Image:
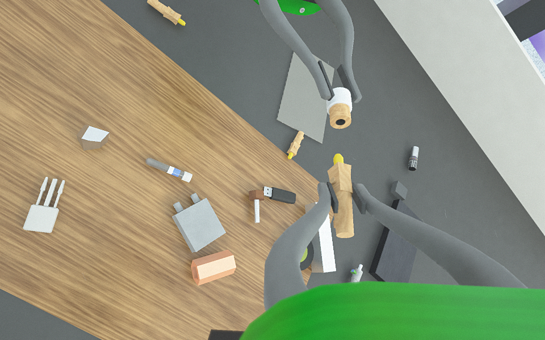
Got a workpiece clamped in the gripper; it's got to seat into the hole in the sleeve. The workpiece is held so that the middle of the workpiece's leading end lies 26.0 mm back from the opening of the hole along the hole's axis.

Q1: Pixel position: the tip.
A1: (337, 155)

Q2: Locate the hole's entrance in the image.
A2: (340, 122)

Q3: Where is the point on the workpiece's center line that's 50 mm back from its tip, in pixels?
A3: (345, 234)

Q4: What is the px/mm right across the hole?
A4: 1.6

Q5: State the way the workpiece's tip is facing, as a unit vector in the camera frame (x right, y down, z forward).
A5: [0.04, -0.86, 0.52]

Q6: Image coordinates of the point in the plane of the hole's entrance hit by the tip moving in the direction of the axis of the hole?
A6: (335, 122)

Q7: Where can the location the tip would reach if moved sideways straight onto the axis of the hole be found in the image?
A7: (343, 155)

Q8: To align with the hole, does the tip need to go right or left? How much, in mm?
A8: right, 3 mm

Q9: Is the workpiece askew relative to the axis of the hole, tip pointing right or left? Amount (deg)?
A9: left, 1 degree
